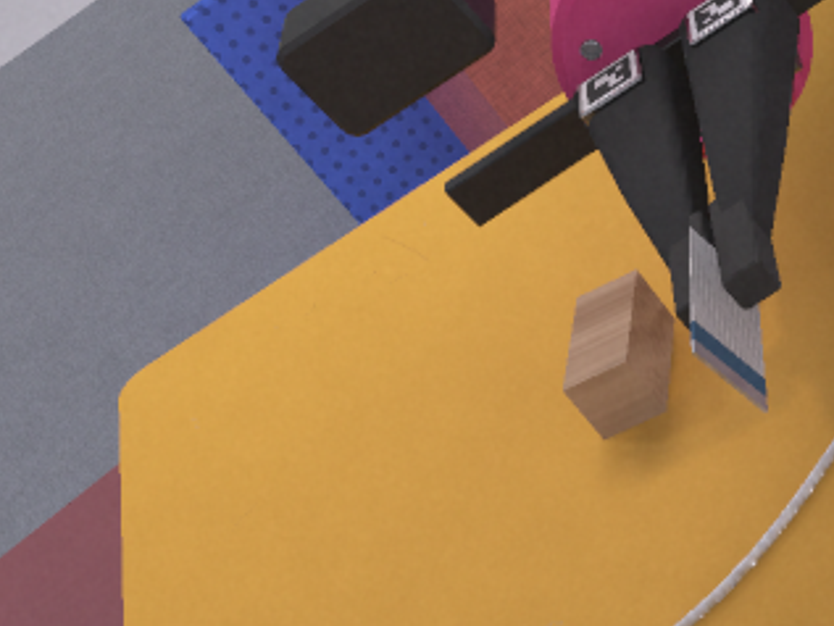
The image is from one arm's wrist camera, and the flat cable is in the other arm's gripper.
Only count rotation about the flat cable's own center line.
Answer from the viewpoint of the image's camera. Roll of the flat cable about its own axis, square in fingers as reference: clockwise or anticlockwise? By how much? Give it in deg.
8° anticlockwise
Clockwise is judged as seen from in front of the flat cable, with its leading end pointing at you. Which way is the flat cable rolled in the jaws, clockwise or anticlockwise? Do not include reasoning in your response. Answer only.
anticlockwise
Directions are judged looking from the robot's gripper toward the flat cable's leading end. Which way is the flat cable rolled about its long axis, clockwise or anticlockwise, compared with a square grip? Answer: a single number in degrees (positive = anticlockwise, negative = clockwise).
-8
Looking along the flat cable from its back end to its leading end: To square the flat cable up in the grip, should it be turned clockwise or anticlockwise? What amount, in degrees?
8° anticlockwise
